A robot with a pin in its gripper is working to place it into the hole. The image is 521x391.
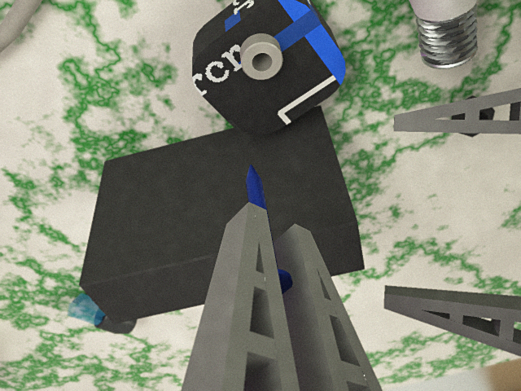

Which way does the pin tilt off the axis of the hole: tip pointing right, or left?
left
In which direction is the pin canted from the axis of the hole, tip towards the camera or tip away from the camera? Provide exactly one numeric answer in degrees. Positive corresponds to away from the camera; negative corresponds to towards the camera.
-1.1
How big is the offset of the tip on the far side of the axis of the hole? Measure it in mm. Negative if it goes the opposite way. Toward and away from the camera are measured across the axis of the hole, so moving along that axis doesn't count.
5.4
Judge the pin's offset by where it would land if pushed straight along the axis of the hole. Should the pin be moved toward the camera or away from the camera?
toward the camera
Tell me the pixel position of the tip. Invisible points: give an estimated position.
(250, 165)
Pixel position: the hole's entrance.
(262, 62)
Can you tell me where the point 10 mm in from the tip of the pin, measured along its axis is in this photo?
(255, 194)
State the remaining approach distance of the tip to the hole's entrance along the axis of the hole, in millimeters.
37.8 mm
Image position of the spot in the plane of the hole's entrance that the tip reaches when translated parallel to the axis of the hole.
(241, 82)
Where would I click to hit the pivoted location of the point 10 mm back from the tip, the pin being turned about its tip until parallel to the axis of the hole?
(254, 194)
